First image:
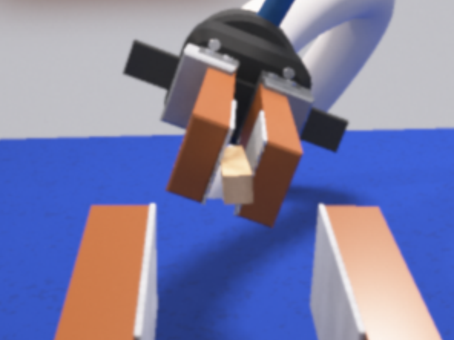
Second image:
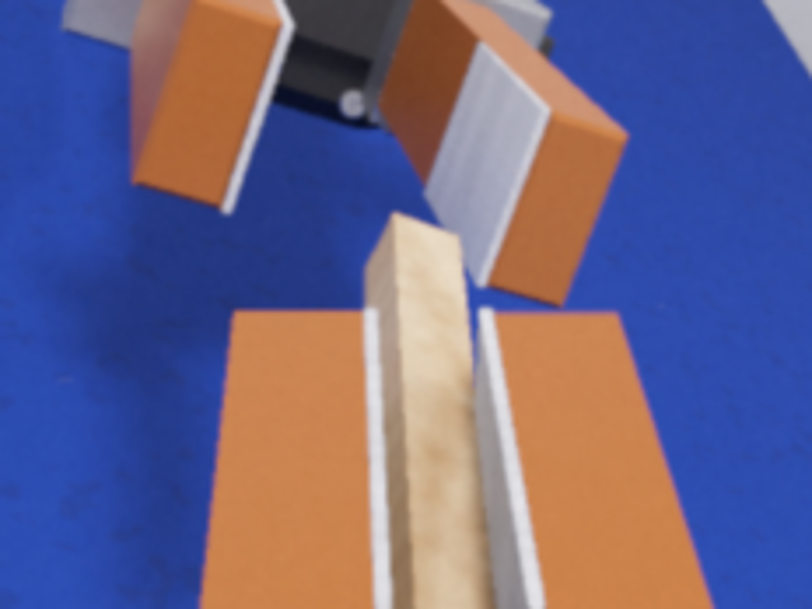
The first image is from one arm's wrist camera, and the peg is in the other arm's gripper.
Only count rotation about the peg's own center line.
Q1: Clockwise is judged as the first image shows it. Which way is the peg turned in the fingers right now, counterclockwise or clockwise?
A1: Counterclockwise
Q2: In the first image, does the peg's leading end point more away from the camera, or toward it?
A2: Toward
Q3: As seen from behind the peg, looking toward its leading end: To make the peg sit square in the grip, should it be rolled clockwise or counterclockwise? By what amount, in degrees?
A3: 23° counterclockwise
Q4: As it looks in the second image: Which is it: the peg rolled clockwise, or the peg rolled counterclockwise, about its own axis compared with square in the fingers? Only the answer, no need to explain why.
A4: Clockwise
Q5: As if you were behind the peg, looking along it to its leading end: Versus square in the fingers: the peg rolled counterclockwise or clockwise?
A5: Clockwise
